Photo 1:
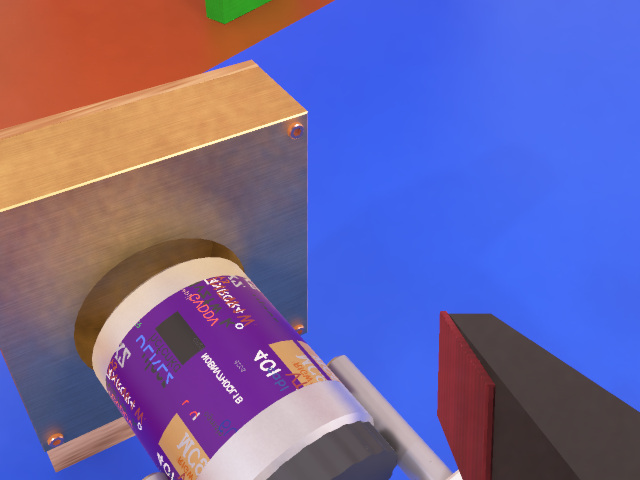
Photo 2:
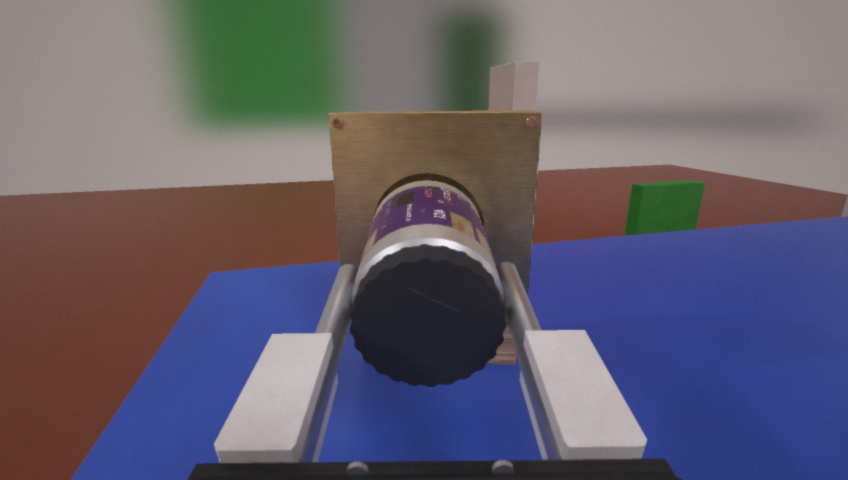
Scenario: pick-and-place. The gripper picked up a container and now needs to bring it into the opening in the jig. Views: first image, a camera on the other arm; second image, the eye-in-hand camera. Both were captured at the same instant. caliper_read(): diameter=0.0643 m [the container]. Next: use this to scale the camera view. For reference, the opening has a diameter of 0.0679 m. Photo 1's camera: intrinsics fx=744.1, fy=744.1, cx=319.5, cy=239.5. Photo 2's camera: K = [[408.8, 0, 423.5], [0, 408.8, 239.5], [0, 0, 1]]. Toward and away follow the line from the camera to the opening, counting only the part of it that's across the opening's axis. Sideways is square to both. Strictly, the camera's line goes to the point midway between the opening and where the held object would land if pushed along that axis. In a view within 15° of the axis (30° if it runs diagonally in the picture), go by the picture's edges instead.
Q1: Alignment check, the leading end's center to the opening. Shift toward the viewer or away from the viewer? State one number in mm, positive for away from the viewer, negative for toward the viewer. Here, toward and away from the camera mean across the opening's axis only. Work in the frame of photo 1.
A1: 0.0
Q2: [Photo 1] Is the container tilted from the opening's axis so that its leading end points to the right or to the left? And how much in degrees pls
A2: Left, 5.1°
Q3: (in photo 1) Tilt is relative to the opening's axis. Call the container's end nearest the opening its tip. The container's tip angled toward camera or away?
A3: toward
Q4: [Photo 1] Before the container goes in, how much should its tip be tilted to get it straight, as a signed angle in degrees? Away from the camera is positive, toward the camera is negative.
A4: +8.5°
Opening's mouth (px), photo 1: [165, 312]
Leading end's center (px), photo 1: [170, 321]
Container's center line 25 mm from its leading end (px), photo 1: [207, 368]
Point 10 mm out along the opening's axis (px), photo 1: [175, 329]
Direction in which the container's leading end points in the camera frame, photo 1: [-0.62, -0.62, 0.49]
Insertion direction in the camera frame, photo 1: [-0.52, -0.58, 0.63]
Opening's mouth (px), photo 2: [427, 229]
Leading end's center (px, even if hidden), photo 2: [426, 231]
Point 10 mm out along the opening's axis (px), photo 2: [425, 234]
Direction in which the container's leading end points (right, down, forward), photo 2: [0.00, -0.43, 0.90]
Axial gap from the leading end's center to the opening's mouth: 5.3 mm
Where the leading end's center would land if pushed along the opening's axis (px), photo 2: [427, 229]
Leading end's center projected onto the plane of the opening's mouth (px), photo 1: [165, 312]
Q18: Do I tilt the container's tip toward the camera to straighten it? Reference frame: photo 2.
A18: No.
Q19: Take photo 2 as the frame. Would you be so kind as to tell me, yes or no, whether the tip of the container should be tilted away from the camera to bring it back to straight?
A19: Yes
